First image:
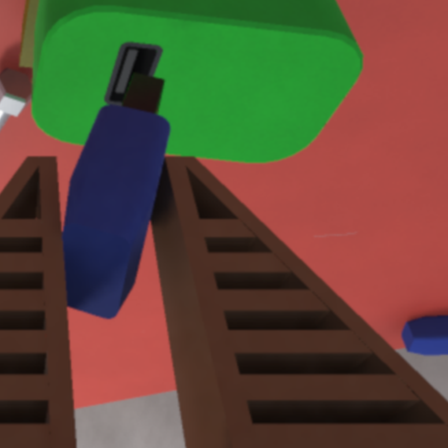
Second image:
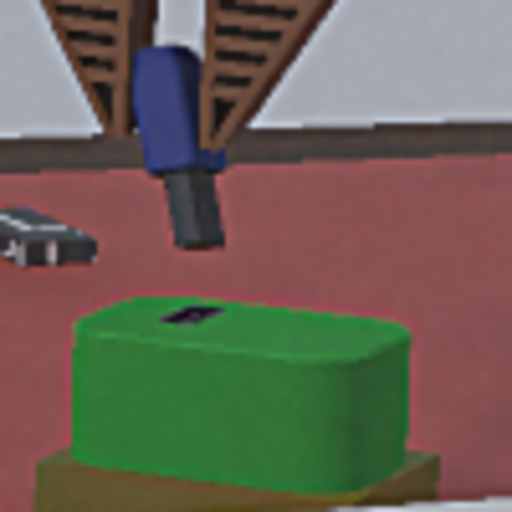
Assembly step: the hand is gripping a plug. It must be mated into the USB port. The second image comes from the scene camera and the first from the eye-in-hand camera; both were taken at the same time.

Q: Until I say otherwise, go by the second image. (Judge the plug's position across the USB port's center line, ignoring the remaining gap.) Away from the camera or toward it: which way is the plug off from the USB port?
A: away

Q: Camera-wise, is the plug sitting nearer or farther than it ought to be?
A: farther

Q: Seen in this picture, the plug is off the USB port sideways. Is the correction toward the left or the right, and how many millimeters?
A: Toward the left, 1.3 mm

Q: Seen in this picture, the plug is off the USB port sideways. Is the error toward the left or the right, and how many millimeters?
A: Toward the right, 1.3 mm

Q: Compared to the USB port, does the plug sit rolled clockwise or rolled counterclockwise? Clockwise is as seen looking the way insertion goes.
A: counterclockwise

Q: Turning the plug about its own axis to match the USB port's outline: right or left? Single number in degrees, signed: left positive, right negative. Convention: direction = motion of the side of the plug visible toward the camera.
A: +6

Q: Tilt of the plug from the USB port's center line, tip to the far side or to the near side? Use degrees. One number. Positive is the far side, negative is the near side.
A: -18

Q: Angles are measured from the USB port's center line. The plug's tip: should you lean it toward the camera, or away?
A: away

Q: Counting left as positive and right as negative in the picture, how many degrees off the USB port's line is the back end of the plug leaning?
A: 11°

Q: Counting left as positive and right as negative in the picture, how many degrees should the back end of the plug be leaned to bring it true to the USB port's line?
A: -11°

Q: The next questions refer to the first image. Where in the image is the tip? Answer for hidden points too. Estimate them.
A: (142, 110)

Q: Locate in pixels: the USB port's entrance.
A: (132, 76)

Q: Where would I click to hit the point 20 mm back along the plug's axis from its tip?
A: (114, 198)

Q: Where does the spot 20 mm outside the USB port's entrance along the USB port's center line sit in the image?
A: (143, 178)

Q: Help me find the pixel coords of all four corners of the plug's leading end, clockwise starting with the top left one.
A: (133, 71), (165, 78), (151, 146), (121, 139)

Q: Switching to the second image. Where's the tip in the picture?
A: (201, 247)

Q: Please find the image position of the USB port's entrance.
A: (192, 315)

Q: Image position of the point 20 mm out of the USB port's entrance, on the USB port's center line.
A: (194, 190)

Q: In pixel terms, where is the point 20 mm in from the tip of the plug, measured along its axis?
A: (179, 124)

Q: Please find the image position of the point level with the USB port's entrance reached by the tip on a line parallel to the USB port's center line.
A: (200, 311)

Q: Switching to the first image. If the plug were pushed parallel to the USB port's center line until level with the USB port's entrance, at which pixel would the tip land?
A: (136, 61)

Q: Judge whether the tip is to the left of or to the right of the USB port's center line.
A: right

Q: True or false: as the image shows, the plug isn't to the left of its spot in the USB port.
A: True
